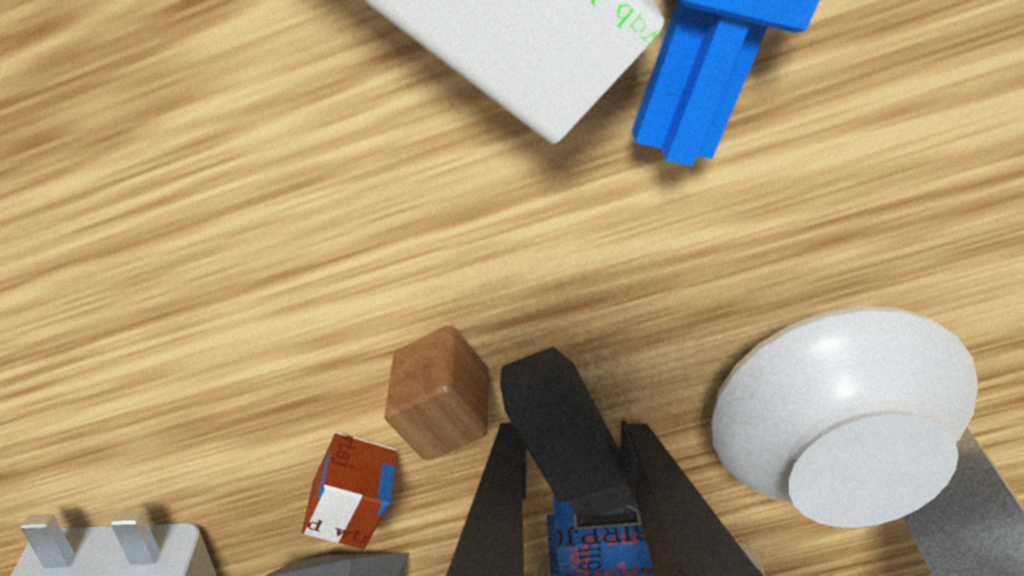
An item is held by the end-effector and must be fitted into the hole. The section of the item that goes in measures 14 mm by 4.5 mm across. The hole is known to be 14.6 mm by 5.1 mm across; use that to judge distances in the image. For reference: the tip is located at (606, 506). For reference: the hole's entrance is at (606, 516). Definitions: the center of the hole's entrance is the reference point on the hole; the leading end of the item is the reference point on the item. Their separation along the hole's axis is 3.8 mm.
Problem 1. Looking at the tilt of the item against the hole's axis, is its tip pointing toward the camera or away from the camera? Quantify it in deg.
toward, 6°
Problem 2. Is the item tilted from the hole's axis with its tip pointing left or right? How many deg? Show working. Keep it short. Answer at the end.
Tip at (606, 506)
30 mm back along its center line: (554, 413)
If it were straight, that would be at (603, 415)
The difference has a component of 49.6 px left
At about 4.56 px/mm, that's 49.6 / 4.56 = 10.9 mm
Its tail end leans asin(10.9 / 30) = 21° that way, so its tip points right
Answer: right, 21°
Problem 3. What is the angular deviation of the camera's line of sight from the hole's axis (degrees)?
39°
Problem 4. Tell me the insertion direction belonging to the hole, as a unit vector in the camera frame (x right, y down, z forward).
[0.09, 0.81, 0.57]
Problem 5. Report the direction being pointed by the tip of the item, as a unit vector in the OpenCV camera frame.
[0.43, 0.80, 0.41]
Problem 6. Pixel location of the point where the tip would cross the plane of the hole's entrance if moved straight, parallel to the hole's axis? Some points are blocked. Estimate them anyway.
(606, 516)
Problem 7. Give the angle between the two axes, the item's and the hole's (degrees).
22°
